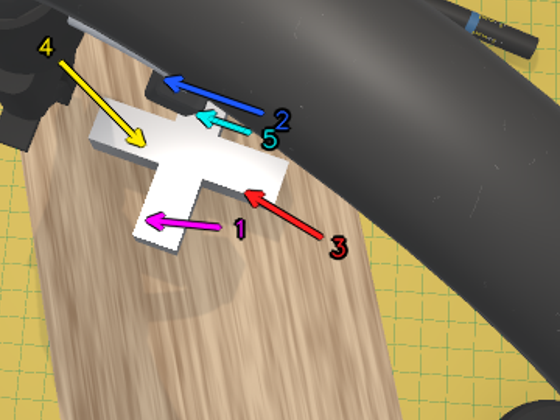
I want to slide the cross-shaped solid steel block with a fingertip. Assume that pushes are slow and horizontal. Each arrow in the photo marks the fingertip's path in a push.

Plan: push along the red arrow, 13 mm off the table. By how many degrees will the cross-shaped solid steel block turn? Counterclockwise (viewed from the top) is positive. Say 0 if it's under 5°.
0
